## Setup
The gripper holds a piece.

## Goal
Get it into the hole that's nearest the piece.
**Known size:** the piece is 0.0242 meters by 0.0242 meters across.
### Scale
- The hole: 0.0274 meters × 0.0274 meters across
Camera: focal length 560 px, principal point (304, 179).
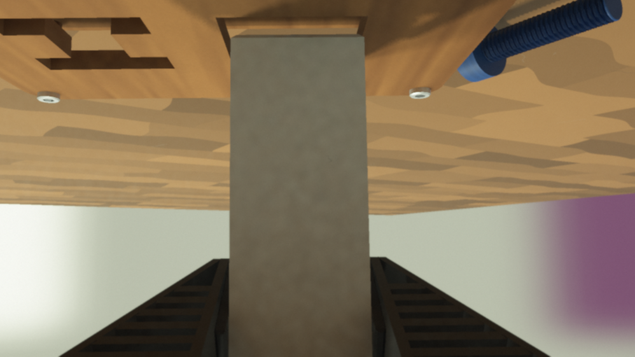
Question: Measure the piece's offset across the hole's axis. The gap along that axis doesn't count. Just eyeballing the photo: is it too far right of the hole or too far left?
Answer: It's too far right.
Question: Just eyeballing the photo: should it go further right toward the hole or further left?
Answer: It should go further left.
